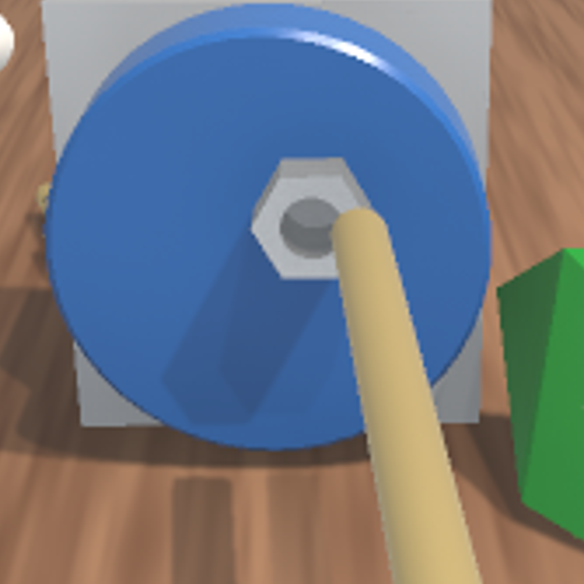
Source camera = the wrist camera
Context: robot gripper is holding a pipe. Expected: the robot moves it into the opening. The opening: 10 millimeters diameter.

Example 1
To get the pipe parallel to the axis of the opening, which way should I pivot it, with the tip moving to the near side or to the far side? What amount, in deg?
1° to the far side
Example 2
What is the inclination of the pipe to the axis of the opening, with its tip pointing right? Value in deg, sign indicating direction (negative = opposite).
-5
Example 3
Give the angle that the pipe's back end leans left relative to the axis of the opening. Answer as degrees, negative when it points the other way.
-5
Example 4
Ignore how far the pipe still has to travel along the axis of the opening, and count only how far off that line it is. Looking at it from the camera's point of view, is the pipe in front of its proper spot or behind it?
front
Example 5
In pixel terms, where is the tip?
(359, 234)
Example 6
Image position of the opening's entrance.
(311, 228)
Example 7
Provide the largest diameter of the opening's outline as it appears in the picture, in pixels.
64
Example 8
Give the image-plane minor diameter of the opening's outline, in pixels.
61
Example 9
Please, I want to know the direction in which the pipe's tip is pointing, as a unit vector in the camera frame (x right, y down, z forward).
[-0.09, -0.48, 0.87]
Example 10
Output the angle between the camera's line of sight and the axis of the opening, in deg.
19
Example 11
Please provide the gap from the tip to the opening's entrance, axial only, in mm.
8.4
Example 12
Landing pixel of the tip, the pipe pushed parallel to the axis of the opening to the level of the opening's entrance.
(359, 216)
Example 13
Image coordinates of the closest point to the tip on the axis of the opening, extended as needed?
(310, 247)
